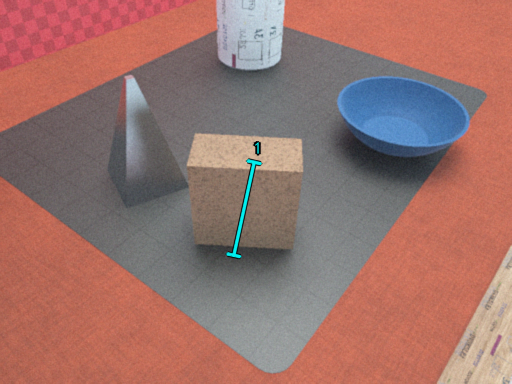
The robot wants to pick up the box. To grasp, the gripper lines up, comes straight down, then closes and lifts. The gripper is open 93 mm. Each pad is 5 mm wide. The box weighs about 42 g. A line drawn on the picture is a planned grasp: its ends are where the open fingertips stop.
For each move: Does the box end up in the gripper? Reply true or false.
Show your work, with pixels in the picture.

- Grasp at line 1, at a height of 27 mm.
Open fingertips: (233, 255) and (254, 162)
Way in: clear.
The fingers overlap it by 45 mm from their tips.
Width at the pads: 33 mm
Once gripped, the pads press on it about 5° from head-on.
Weight: about 42 g
Center of mass: (245, 193), 1 mm horizontally from the middle of where it's gripped
The pads can hold that.
Answer: true
